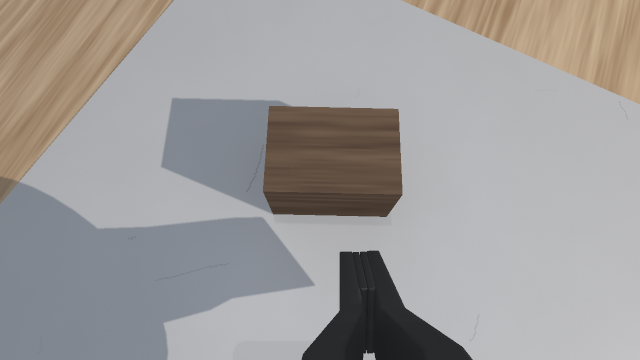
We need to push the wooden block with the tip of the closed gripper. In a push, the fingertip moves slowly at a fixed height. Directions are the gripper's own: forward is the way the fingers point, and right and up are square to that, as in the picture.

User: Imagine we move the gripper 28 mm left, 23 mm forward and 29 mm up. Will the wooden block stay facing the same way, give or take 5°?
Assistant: No

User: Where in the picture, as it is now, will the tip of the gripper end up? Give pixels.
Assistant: (275, 177)
